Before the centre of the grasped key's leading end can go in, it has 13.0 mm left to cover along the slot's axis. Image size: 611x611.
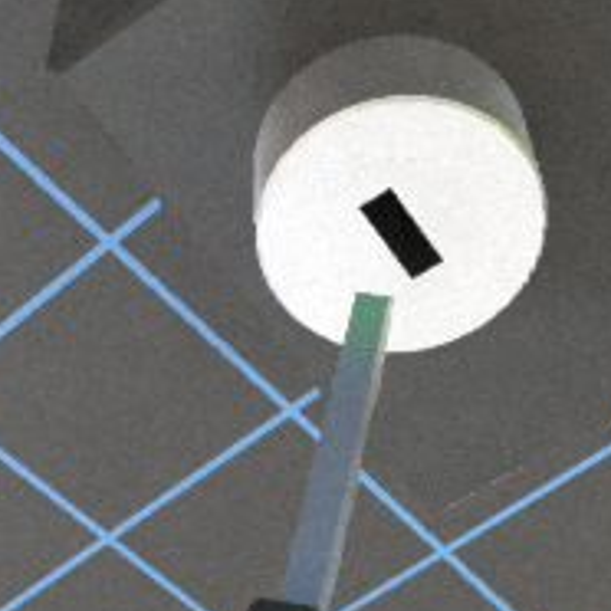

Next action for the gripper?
Tilt the grasped key's back end 14 degrees to the right and 8 degrees toward the viewer, pivoting on its tip. Twist it 35 degrees anticlockwise, as seen from its back end. Move the grasped key 3 mm to the right and 2 mm away from the viewer. Then slide it straight in.
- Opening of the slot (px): [401, 234]
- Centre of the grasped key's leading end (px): [376, 305]
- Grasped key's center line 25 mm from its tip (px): [316, 559]
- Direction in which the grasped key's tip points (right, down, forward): [0.20, -0.79, 0.58]
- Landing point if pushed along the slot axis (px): [365, 218]
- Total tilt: 16 degrees
